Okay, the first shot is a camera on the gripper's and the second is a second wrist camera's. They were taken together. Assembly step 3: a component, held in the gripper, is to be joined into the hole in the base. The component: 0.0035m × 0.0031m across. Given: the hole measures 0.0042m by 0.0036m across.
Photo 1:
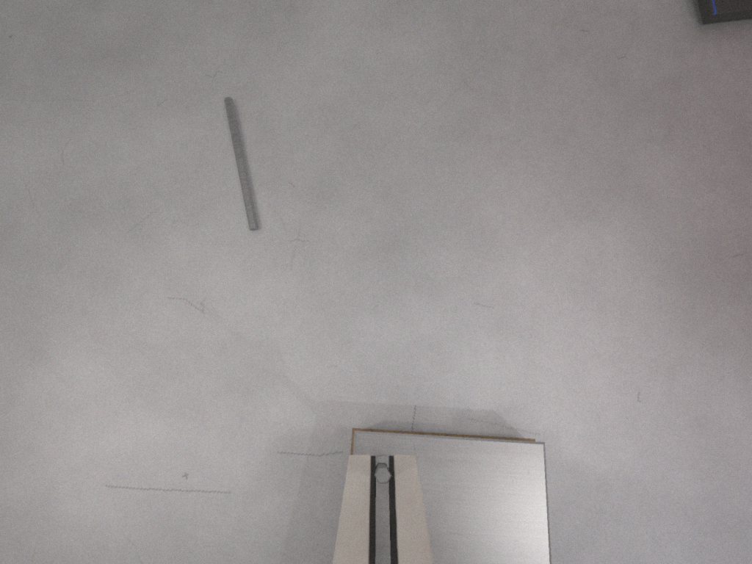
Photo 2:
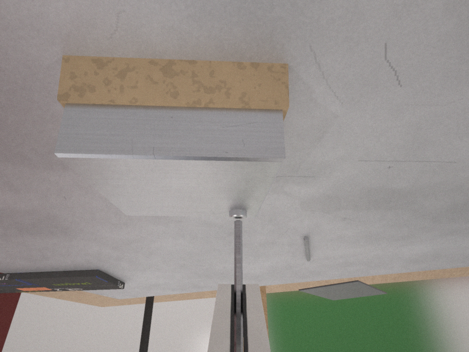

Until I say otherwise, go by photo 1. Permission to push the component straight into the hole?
Not yet. Turn the component 3.4° clockwise, as seen from its rear end. Then push it straight in.
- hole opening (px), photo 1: [381, 469]
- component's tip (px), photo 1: [381, 469]
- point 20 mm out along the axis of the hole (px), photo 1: [382, 470]
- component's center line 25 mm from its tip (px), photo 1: [382, 471]
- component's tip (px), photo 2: [238, 220]
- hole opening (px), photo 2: [238, 217]
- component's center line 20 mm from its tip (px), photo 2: [238, 268]
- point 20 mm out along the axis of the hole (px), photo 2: [238, 264]
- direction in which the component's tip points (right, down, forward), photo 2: [0.00, -0.93, 0.35]
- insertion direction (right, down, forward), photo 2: [0.00, -0.93, 0.35]
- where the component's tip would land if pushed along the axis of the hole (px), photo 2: [238, 217]
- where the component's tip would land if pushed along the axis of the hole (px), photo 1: [381, 469]
